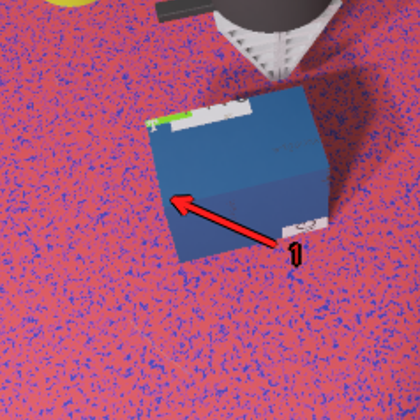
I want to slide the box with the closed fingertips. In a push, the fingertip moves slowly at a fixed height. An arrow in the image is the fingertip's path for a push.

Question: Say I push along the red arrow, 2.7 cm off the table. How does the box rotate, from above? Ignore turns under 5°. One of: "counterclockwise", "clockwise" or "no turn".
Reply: clockwise

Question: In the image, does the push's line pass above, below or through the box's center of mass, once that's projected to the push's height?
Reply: Below it

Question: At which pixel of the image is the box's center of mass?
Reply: [239, 176]
